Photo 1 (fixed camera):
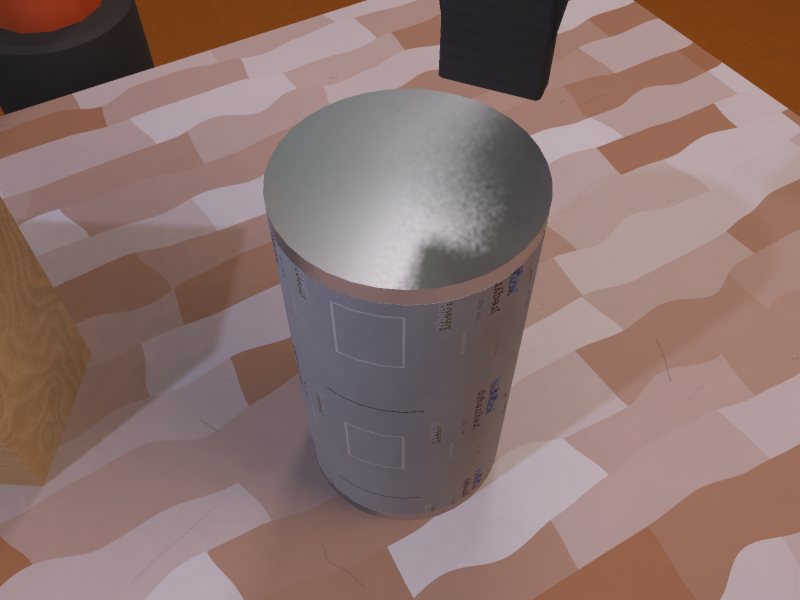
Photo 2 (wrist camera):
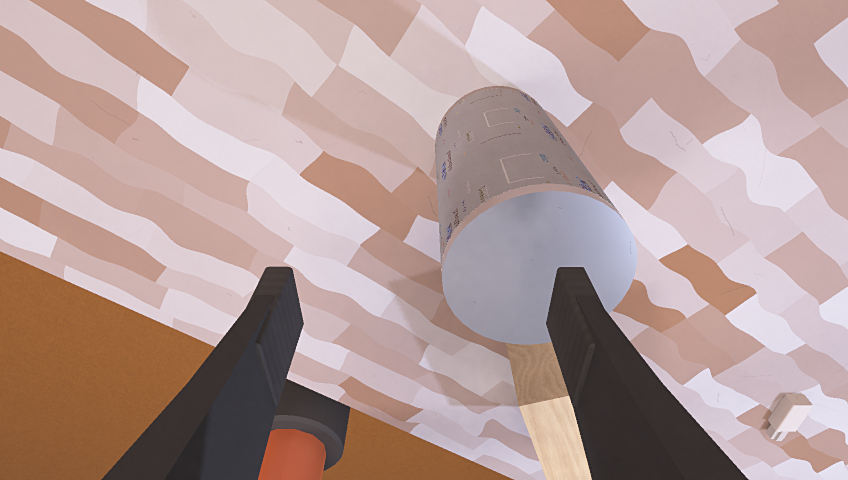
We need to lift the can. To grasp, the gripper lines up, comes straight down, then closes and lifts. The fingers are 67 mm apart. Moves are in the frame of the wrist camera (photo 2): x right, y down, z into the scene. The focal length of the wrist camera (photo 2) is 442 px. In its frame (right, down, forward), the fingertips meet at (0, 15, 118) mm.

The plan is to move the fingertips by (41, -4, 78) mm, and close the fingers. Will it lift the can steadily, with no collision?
Yes

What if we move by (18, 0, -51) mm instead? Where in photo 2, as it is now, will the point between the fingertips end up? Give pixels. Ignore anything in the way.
(544, 339)

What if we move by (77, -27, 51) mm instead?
(625, 209)
